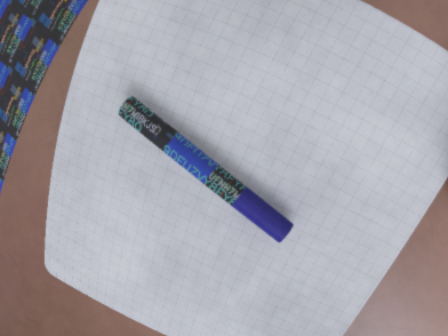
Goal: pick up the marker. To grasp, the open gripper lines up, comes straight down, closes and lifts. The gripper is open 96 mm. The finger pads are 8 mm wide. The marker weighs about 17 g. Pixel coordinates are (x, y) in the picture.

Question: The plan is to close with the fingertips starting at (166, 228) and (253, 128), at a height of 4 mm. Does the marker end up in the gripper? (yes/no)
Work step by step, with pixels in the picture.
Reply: Way in: clear.
The fingers overlap it by 12 mm from their tips.
Width at the pads: 16 mm
Once gripped, the pads press on it head-on.
Weight: about 17 g
Center of mass: (203, 168), 6 mm horizontally from the middle of where it's gripped
The pads can hold that.
Answer: yes
